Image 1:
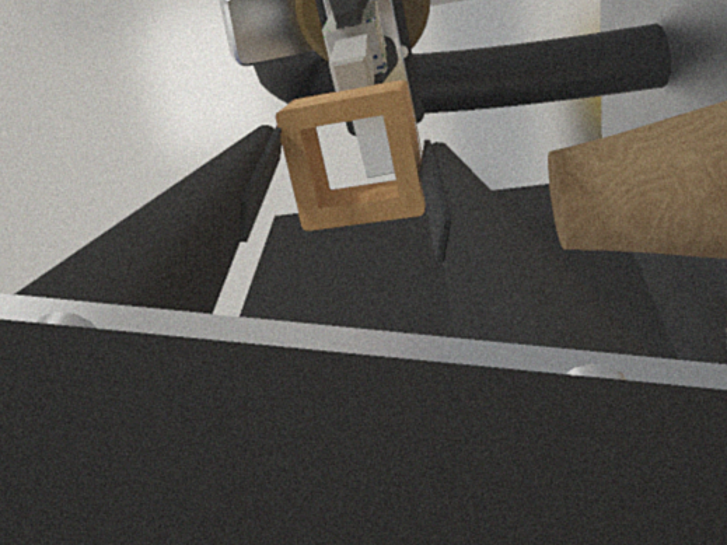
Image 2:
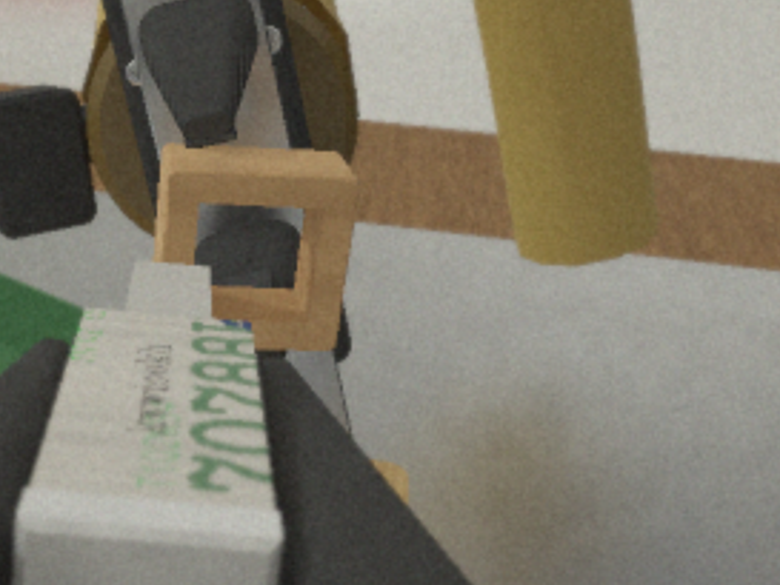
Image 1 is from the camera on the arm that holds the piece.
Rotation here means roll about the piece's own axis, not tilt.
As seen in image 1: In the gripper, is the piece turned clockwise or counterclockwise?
counterclockwise
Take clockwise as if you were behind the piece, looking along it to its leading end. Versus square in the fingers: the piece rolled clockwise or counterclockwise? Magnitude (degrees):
counterclockwise, 18°
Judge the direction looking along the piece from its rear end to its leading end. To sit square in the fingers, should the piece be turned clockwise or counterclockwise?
clockwise
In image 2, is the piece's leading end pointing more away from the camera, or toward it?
toward
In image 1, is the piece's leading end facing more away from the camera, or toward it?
away
